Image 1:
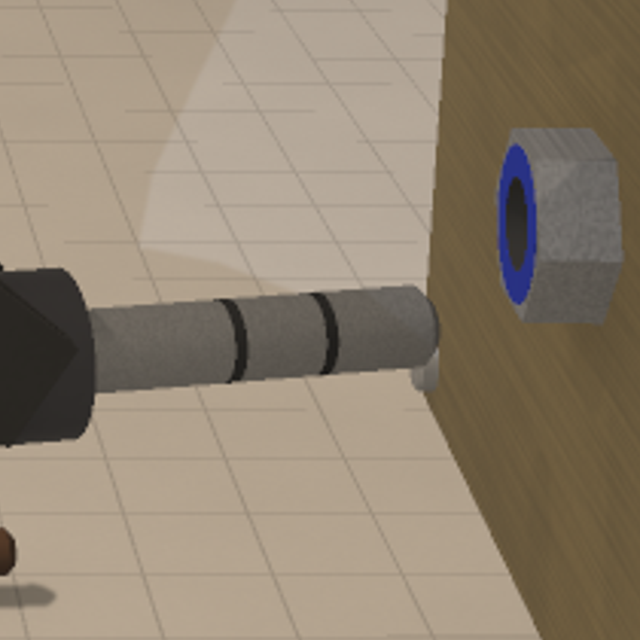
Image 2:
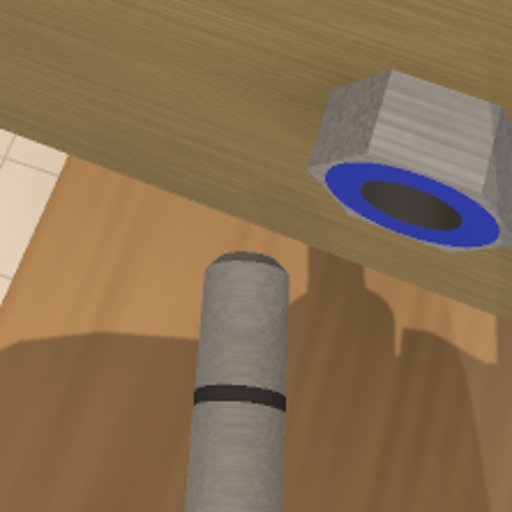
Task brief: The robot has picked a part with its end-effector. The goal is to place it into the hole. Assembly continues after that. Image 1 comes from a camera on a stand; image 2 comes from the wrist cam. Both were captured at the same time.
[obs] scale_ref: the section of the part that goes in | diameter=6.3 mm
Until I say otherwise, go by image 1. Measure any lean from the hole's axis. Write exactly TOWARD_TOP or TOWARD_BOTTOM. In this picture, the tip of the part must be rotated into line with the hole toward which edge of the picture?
TOWARD_BOTTOM

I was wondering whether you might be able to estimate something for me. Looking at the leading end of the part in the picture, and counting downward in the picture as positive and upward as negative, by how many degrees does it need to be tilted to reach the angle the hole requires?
+4.7°

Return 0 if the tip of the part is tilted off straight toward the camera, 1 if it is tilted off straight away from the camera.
1

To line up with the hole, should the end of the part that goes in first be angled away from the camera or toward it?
toward

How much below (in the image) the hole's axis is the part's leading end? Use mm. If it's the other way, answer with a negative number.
8

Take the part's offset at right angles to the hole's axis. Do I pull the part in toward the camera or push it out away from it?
Pull it in toward the camera, 14 mm.

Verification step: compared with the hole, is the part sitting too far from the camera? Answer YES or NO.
YES
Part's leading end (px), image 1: [426, 325]
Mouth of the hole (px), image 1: [517, 223]
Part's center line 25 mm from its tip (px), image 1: [126, 348]
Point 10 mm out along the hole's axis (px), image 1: [380, 221]
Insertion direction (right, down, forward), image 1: [1.00, 0.02, -0.01]
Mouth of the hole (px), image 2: [410, 205]
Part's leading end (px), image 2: [247, 261]
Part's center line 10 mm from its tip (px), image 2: [239, 411]
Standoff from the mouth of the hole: 4 mm
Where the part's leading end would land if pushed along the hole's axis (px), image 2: [265, 211]
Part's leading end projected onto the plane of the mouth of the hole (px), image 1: [476, 326]

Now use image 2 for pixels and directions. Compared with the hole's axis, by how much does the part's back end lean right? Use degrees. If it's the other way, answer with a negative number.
16.1

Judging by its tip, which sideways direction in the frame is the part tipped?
Left
